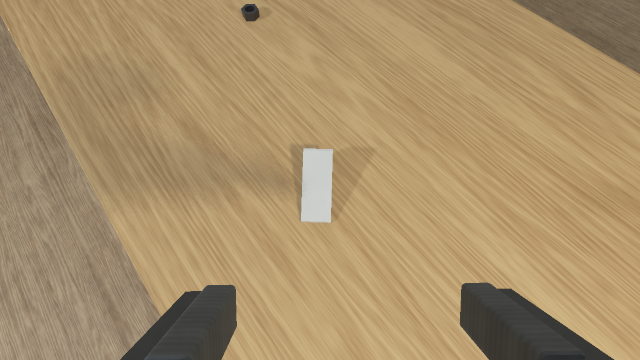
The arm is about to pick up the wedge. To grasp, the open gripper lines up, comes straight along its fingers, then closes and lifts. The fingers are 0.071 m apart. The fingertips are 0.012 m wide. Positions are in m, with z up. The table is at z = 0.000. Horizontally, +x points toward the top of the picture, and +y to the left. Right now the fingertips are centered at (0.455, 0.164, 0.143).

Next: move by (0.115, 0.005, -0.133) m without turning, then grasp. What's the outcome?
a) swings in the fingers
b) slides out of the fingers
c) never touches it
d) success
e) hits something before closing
d

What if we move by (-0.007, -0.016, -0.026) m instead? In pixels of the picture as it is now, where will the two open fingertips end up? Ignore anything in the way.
(292, 328) and (473, 326)

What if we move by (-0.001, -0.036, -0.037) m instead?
(341, 309) and (503, 307)

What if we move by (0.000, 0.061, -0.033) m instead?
(113, 307) and (281, 305)

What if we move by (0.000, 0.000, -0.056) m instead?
(266, 307) and (407, 306)

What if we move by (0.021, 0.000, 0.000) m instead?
(244, 239) and (447, 238)

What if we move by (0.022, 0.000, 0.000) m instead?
(244, 237) and (446, 236)
